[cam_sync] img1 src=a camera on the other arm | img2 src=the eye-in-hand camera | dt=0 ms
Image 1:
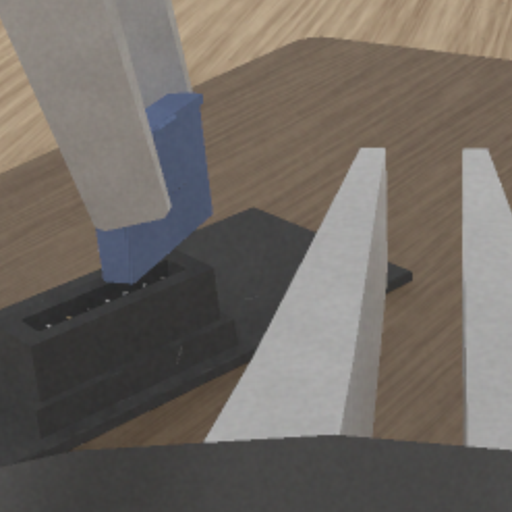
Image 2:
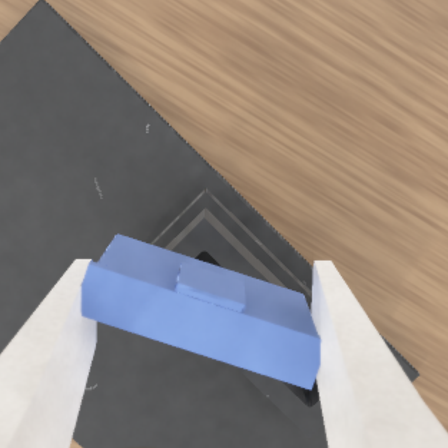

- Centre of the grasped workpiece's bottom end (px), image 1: [161, 246]
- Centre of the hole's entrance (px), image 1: [106, 293]
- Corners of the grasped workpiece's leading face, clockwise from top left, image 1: [102, 282], [185, 211], [214, 214], [133, 285]
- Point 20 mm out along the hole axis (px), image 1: [91, 197]
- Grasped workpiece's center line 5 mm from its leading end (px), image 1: [157, 223]
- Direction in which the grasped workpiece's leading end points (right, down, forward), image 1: [0.07, 0.94, 0.33]
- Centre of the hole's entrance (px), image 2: [257, 330]
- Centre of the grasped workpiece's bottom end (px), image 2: [204, 282]
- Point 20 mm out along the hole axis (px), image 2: [262, 368]
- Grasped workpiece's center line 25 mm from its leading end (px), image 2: [200, 325]
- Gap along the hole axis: 5 mm
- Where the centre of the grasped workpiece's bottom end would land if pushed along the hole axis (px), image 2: [205, 275]
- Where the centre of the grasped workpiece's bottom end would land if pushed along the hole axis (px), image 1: [164, 270]

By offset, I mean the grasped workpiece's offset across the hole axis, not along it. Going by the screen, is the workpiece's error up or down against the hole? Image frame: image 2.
The error is up on the screen.

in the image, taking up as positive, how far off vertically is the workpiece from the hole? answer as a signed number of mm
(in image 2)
+9 mm

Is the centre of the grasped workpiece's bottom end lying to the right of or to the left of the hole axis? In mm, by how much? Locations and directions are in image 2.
Left, 9 mm

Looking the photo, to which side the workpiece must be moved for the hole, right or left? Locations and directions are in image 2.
Right

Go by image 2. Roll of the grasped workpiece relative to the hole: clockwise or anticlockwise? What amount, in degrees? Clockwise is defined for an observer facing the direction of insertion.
Anticlockwise, 27 degrees

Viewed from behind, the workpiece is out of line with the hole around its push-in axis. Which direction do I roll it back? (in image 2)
Clockwise

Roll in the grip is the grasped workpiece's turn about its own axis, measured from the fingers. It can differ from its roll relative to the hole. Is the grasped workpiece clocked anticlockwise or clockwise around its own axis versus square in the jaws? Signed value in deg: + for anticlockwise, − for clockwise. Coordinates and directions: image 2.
-18
